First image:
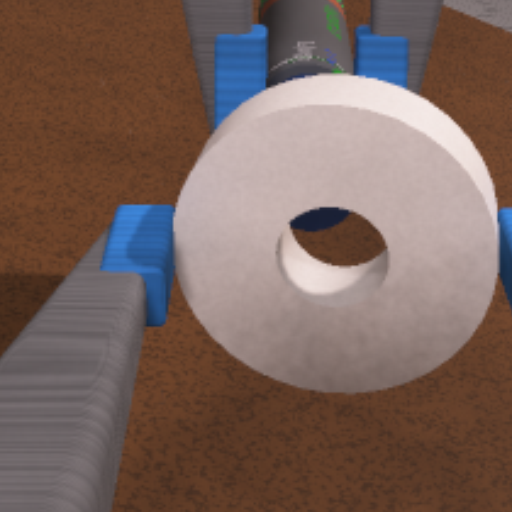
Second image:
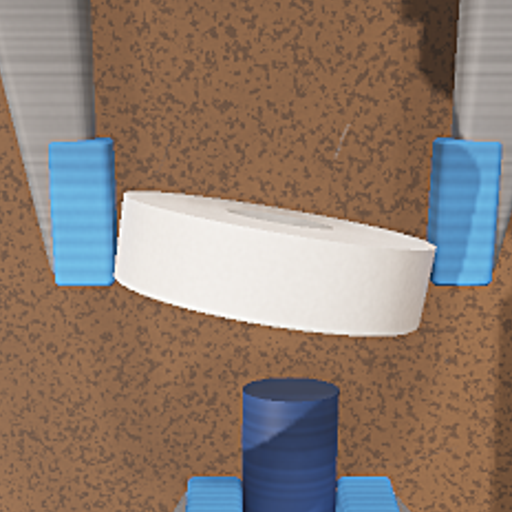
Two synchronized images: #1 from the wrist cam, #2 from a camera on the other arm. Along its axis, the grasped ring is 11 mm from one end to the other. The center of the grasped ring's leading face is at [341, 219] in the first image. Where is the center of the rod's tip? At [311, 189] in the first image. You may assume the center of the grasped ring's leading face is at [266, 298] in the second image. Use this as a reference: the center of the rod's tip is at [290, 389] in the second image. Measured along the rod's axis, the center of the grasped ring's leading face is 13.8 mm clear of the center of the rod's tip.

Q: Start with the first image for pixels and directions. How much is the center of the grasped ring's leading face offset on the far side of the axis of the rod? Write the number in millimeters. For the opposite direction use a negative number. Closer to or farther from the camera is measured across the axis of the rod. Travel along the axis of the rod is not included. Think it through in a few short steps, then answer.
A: The first image: leading end at [341, 219], rod at [311, 189]
The second image: leading end at [266, 298], rod at [290, 389]
Let g be the gap along the axis, d the offset away from the first image's camera, and s the offset to the right in the first image
s ≈ 4.0 mm
In the first image it looks 4.6 mm out along the axis: 0.43 g + 0.9 d - 0.02 s = 4.6
In the second image it looks 12.9 mm out along the axis: 0.97 g + 0.25 d - 0.04 s = 12.9
Solving: g = 13.8 mm, d = -1.4 mm
So: -1.4
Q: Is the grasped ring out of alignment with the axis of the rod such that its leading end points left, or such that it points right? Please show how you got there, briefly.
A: Leading end at [341, 219]
10 mm back along its center line: [333, 253]
If it were straight, that would be at [345, 252]
The difference has a component of 11.8 px left
At about 7.36 px/mm, that's 11.8 / 7.36 = 1.6 mm
Its rear end leans asin(1.6 / 10) = 9° that way, so its leading end points right
So: right
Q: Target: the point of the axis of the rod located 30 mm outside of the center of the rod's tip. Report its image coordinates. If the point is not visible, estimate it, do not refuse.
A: [317, 286]
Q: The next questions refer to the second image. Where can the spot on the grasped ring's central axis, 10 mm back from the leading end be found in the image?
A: [278, 228]
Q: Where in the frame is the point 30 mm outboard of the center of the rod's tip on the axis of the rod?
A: [294, 181]
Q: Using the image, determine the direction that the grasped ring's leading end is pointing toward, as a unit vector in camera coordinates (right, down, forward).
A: [-0.16, 0.93, 0.33]
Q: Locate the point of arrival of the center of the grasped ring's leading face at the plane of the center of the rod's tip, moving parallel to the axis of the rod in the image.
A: [265, 391]
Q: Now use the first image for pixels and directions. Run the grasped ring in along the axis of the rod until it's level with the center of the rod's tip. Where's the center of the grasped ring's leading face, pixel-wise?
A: [337, 179]
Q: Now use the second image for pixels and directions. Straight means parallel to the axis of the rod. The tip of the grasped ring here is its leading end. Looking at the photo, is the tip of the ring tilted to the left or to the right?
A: To the left.
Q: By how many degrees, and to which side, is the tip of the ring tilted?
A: 9° to the left
